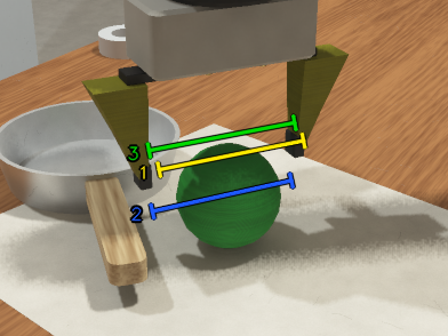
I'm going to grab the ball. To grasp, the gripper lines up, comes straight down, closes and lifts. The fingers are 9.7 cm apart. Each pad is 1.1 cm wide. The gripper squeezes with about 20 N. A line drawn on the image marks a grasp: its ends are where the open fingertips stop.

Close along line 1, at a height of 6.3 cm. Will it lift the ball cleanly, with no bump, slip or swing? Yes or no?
No
